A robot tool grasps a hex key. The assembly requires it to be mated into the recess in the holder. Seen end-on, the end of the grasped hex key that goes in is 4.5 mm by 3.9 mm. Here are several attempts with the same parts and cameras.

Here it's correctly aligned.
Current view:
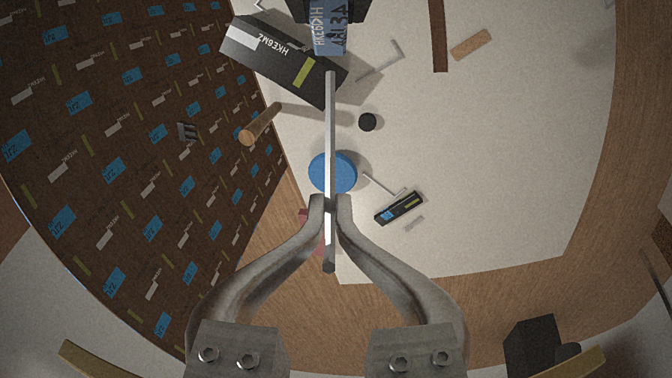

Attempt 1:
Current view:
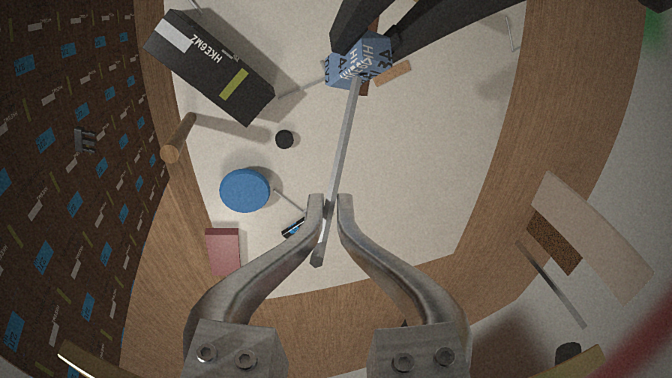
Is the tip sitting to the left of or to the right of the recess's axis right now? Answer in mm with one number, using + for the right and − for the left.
-2.8
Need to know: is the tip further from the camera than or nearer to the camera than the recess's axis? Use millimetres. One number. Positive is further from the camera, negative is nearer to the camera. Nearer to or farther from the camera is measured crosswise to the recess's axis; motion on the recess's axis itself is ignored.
-3.3
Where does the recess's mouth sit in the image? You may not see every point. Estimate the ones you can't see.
[363, 74]
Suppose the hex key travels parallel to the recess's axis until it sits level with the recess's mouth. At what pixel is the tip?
[357, 71]

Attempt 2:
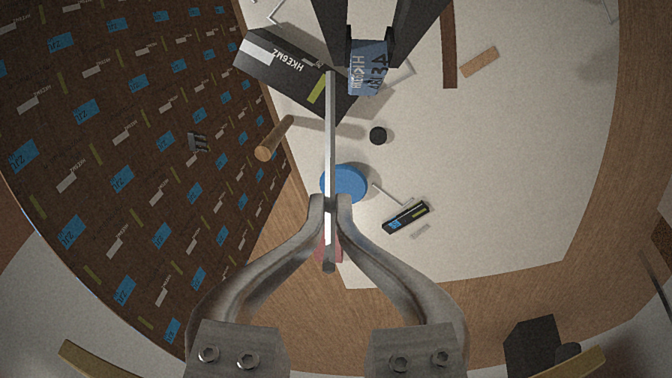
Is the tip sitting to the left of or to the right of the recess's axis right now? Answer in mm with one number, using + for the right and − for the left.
-16.2
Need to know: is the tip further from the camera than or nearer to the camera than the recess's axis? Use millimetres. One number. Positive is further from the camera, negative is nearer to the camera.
-12.2
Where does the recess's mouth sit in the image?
[368, 82]
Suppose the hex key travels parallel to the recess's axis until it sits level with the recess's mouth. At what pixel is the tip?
[330, 71]

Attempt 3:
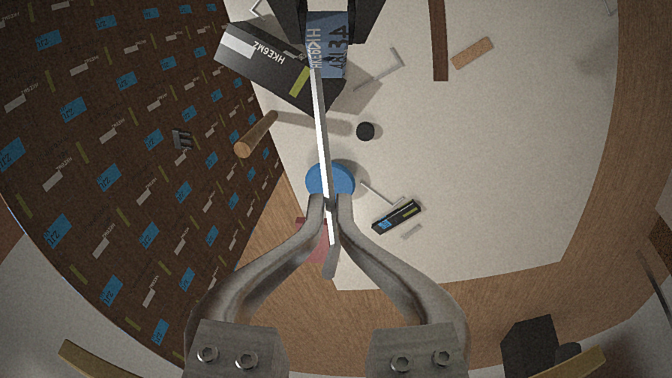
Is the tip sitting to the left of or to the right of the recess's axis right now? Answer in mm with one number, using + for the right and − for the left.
-5.5
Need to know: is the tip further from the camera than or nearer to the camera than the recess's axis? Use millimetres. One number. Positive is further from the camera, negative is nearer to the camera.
0.4
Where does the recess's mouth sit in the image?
[329, 59]
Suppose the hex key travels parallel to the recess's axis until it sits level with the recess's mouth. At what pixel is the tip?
[315, 60]

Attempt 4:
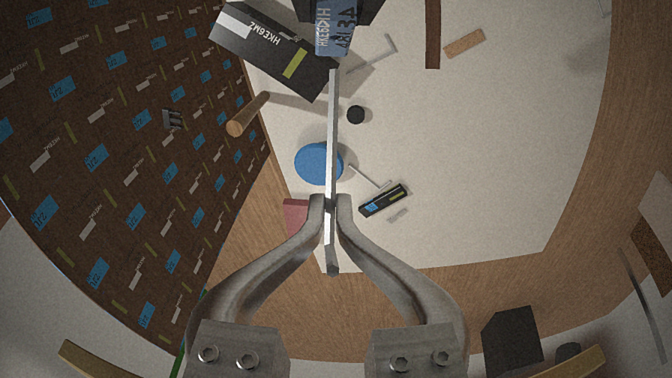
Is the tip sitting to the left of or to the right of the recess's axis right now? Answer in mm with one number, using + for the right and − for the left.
0.0
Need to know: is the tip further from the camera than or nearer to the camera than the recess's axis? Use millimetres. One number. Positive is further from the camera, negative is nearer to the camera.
0.0
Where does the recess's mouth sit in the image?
[335, 38]
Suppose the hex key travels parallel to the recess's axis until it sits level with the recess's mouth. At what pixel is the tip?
[335, 38]

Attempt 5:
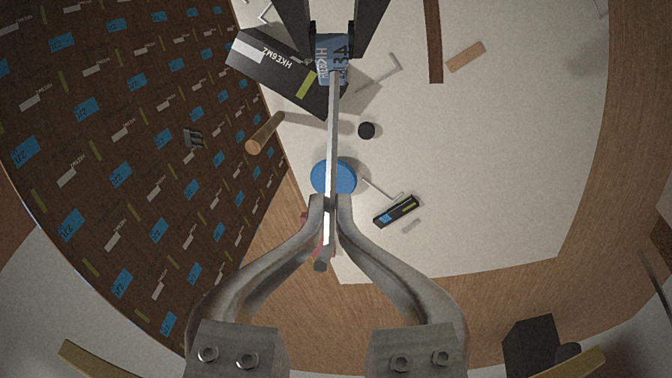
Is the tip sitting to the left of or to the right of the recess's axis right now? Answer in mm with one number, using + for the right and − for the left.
0.7
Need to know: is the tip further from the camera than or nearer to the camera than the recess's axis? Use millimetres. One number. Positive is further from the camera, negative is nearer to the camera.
-20.7
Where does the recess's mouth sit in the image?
[333, 72]
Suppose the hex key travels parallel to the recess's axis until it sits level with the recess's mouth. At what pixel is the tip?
[335, 52]

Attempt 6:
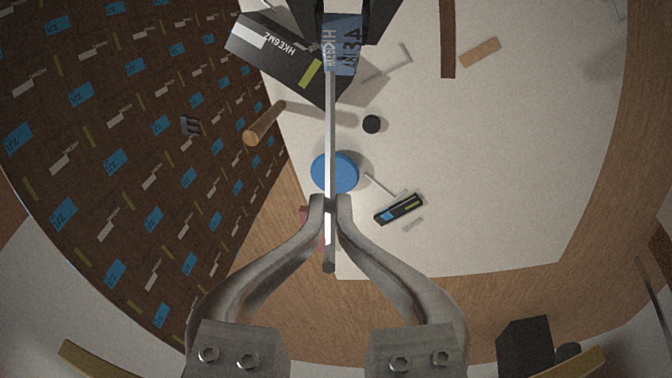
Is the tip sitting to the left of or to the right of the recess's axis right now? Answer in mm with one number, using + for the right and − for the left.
-4.7
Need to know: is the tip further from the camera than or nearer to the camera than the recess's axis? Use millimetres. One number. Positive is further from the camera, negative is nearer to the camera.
0.0
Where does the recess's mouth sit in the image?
[342, 59]
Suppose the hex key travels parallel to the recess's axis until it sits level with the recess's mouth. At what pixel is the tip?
[331, 58]
